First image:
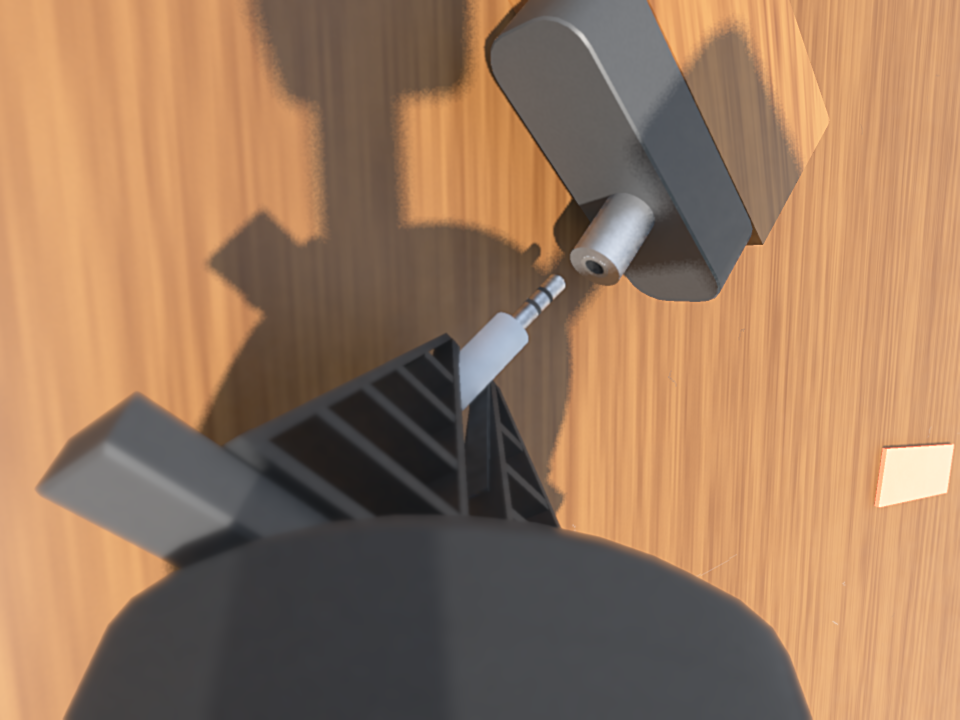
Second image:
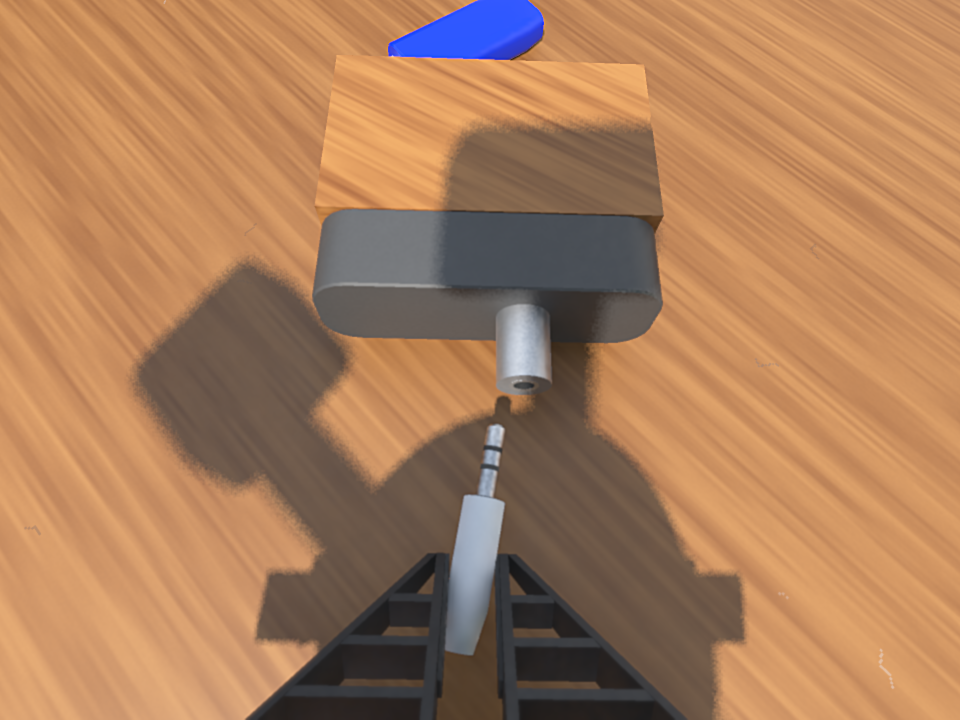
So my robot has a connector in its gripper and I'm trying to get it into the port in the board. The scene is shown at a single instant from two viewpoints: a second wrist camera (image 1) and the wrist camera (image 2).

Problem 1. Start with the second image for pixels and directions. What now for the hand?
Swing the connector's rear end 9° right and 2° to the near side, pivoting on its leading end. Shift the connector 5.2 mm right. Then push it straight in.
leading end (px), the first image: [559, 280]
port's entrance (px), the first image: [594, 267]
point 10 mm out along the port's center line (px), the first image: [569, 305]
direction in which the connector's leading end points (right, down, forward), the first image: [0.65, -0.67, 0.36]
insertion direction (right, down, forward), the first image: [0.54, -0.78, 0.32]
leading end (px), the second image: [496, 426]
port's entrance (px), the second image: [523, 385]
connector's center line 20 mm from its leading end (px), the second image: [478, 533]
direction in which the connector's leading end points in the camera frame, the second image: [0.17, -0.92, 0.35]
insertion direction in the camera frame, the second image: [0.01, -0.92, 0.40]
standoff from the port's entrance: 8.3 mm
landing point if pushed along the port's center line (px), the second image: [496, 385]
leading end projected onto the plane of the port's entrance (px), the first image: [580, 248]

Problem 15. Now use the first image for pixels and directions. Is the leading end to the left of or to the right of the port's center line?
left

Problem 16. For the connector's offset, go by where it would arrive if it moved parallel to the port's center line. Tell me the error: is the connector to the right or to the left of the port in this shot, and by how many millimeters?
To the left, 4.3 millimeters
